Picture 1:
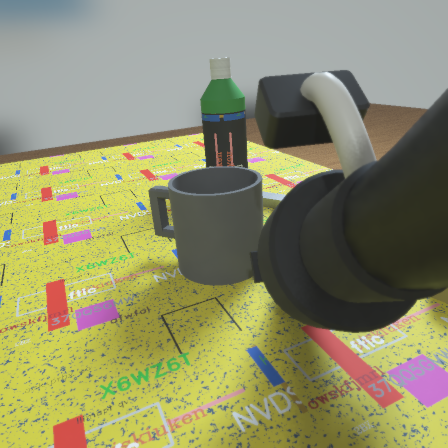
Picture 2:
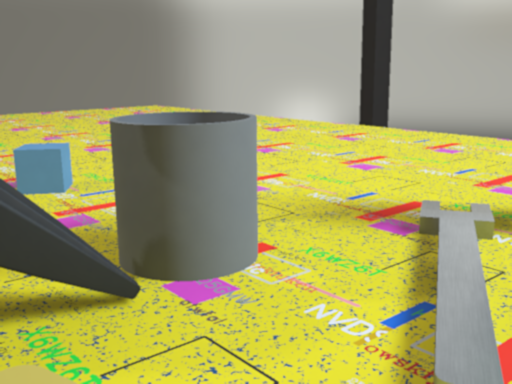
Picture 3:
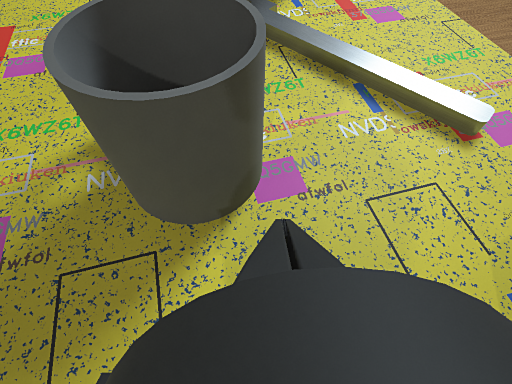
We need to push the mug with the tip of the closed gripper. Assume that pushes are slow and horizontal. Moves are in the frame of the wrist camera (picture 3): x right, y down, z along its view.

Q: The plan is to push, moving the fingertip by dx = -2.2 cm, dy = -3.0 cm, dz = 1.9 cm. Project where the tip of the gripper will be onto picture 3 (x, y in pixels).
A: [240, 168]

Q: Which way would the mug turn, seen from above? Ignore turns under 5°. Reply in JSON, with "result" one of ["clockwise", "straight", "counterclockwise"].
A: {"result": "counterclockwise"}
